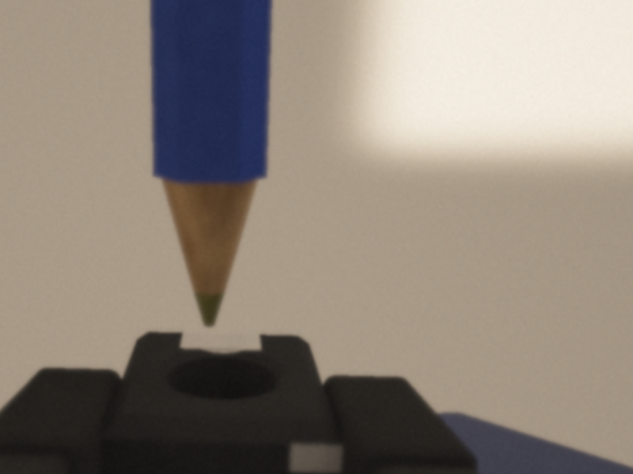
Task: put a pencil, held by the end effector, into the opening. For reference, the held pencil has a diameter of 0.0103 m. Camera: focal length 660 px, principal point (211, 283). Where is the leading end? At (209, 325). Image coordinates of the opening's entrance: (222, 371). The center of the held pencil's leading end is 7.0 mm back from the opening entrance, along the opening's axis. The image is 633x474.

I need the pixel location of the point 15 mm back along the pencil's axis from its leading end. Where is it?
(210, 168)
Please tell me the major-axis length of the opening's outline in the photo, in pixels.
112
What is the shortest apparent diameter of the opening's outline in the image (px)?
45
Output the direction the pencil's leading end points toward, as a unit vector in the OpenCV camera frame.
[-0.01, 0.96, 0.28]
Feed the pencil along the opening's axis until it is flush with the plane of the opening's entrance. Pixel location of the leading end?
(207, 391)
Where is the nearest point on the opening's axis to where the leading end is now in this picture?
(223, 308)
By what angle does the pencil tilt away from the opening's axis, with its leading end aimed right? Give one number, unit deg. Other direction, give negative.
1
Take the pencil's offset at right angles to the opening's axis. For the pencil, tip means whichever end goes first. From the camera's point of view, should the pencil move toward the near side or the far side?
Toward the far side.
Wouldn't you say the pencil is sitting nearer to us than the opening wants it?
Yes
